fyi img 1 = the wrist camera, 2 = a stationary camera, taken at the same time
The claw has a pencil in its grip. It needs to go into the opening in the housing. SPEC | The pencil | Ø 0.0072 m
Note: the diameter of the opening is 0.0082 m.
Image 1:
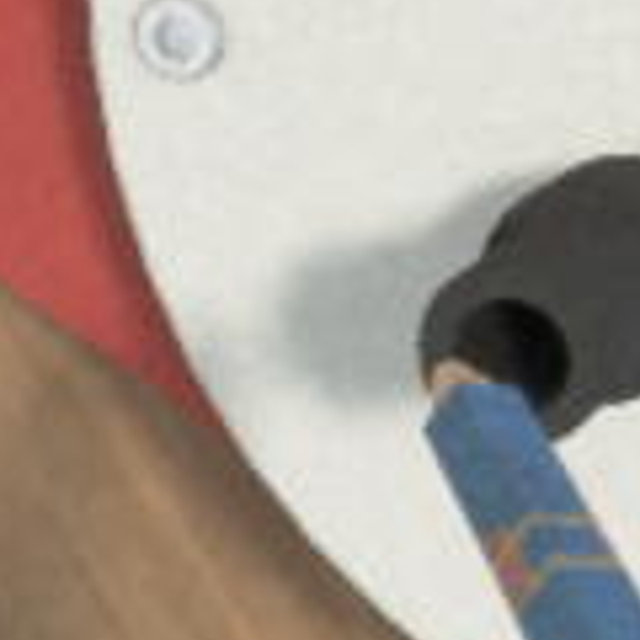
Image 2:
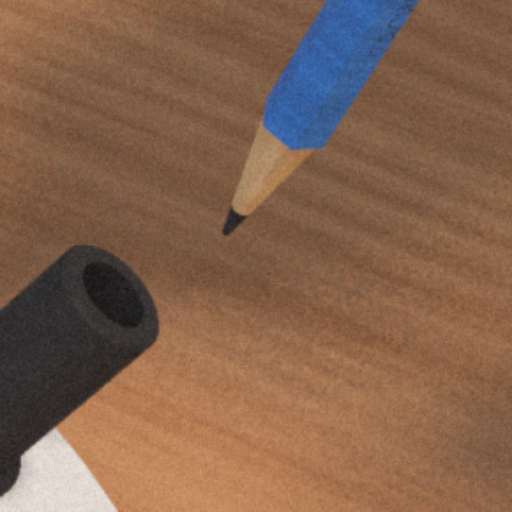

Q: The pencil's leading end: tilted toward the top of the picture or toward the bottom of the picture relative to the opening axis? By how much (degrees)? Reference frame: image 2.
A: 12 degrees down
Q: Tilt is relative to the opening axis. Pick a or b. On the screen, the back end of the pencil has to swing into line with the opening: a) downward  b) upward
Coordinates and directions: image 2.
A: a
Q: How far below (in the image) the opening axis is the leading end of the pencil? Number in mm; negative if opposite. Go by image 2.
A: 2.7
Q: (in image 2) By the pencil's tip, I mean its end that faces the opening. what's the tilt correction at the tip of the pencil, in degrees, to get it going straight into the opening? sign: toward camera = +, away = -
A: +19°
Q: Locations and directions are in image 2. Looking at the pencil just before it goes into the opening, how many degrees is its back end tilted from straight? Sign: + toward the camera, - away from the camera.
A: +19°
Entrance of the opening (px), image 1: [511, 357]
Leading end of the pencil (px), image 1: [441, 360]
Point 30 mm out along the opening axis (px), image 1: [395, 450]
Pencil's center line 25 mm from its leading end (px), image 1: [501, 470]
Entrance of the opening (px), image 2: [113, 294]
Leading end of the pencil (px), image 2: [225, 232]
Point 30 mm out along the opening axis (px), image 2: [314, 119]
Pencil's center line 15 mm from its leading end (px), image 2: [284, 138]
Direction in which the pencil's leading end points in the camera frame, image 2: [-0.44, 0.65, 0.62]
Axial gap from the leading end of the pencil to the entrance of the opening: 14.5 mm
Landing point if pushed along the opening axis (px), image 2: [130, 314]
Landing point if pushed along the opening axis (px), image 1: [494, 320]
